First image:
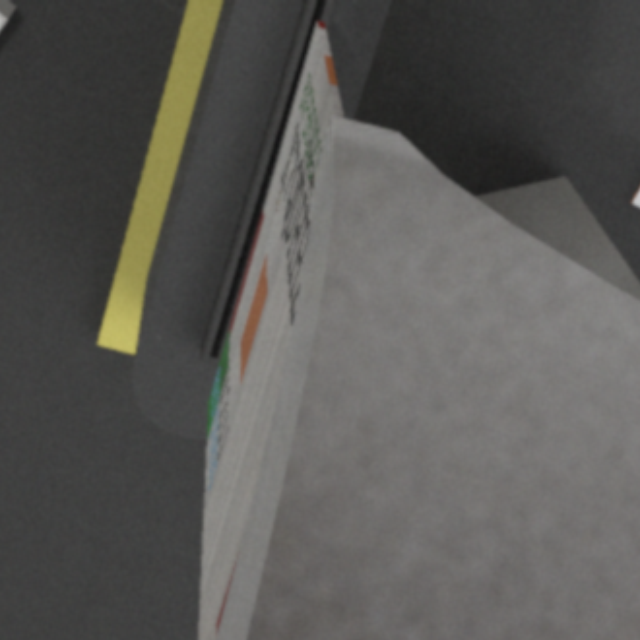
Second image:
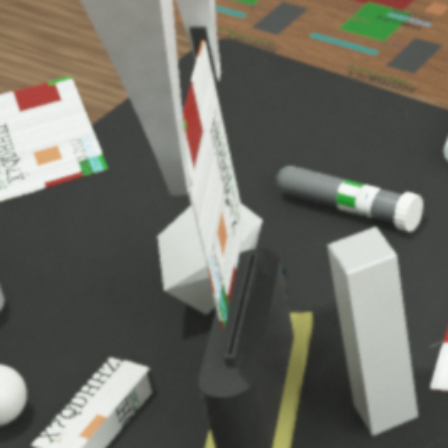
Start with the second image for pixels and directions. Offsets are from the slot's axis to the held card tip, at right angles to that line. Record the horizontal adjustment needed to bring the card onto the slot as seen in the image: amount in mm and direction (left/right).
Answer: 0.7 mm right

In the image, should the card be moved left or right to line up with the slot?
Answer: Right

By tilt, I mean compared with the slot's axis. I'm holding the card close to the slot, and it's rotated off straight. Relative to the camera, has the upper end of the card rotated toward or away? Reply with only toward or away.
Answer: toward

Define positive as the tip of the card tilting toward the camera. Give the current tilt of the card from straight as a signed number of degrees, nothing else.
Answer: -2

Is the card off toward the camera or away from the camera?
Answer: toward the camera
